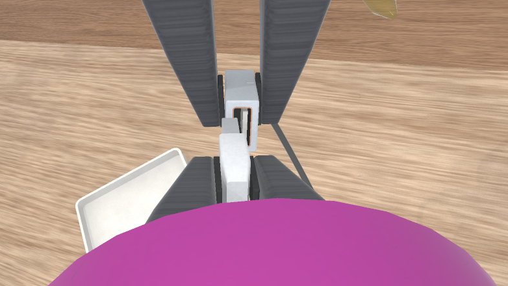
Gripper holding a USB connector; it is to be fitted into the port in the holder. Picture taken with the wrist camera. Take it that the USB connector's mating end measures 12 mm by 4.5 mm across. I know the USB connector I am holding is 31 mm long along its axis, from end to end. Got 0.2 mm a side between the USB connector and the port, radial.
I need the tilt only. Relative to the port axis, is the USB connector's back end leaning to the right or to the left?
right
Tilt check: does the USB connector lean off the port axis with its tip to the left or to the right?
left
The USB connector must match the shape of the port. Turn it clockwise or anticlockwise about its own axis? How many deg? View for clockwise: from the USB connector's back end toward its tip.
0.0°
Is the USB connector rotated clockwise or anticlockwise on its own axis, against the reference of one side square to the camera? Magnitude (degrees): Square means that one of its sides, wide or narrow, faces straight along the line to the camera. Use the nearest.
6.9° clockwise
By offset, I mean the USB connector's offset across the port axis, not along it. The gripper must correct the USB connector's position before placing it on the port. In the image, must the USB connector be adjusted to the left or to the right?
To the right
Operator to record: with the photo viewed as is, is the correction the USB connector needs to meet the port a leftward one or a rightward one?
Rightward
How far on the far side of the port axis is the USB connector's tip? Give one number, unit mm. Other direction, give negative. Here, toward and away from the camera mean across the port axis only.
2.3
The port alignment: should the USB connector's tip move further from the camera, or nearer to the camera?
nearer
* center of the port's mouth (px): (241, 127)
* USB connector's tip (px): (229, 135)
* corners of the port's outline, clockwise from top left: (233, 108), (251, 108), (249, 146), (233, 146)
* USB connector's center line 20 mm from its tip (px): (233, 173)
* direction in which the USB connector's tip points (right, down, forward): [-0.02, -0.57, 0.82]
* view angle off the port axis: 28.1°
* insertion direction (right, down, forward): [0.02, -0.57, 0.82]
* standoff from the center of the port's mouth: 0.2 mm
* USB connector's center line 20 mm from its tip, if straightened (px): (231, 173)
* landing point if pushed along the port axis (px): (229, 135)
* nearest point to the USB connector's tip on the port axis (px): (241, 128)
